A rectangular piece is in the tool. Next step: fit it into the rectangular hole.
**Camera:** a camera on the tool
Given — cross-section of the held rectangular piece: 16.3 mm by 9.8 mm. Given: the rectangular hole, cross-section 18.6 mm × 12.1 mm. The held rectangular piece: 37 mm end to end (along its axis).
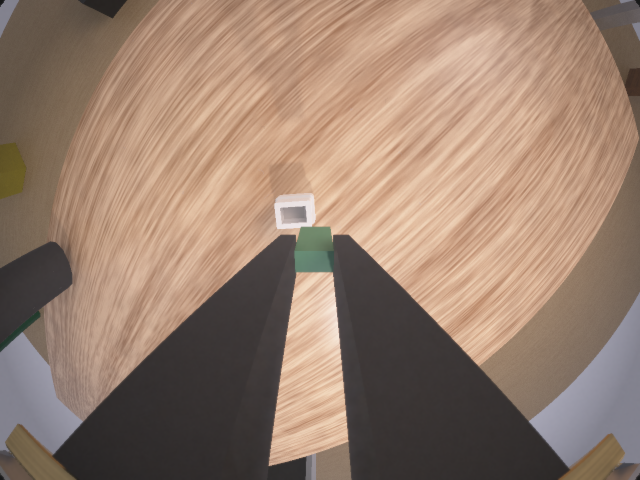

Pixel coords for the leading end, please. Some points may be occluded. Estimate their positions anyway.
(315, 235)
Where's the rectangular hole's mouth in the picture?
(293, 215)
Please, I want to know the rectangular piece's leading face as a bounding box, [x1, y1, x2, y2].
[300, 226, 330, 243]
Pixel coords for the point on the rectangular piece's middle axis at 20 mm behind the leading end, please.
(315, 247)
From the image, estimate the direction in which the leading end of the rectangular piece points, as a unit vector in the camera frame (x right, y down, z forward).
[0.00, -0.33, 0.95]
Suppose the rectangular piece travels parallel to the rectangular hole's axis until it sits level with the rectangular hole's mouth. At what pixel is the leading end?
(316, 216)
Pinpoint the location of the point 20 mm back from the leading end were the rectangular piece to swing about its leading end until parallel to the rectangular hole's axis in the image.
(315, 247)
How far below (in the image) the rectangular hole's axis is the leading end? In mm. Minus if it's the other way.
1.4
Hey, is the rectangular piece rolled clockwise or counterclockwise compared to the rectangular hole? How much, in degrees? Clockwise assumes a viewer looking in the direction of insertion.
3.4 degrees clockwise
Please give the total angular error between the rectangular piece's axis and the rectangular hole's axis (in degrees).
0.1
